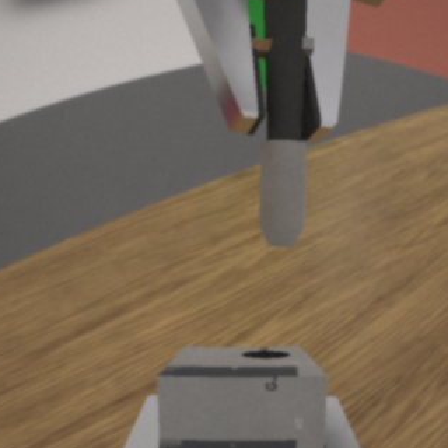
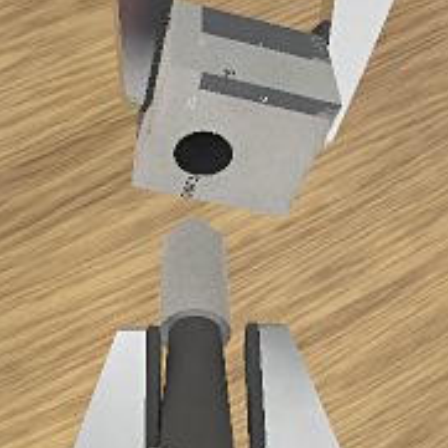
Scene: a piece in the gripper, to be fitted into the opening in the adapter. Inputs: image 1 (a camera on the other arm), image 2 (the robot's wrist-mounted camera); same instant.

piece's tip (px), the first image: (281, 246)
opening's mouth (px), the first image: (265, 354)
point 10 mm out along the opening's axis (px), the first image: (266, 306)
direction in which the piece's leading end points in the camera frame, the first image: [-0.03, 1.00, 0.09]
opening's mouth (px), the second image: (203, 154)
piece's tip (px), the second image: (193, 231)
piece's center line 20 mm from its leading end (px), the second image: (195, 333)
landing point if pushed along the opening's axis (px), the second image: (193, 134)
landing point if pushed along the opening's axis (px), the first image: (280, 357)
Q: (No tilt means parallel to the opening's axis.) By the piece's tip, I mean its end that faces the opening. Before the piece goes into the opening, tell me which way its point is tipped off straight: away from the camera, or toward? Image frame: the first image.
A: Away
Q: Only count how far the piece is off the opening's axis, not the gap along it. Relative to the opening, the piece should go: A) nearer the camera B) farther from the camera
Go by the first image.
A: B
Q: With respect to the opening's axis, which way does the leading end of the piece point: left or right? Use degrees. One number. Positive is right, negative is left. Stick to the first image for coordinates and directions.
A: -2
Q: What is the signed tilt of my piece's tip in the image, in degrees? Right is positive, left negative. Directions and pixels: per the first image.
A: -2°
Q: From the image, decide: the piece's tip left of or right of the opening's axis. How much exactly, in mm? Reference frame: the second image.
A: 1.6 mm left
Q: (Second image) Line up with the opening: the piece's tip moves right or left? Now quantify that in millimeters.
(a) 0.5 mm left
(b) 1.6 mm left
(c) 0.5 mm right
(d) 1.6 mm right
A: d
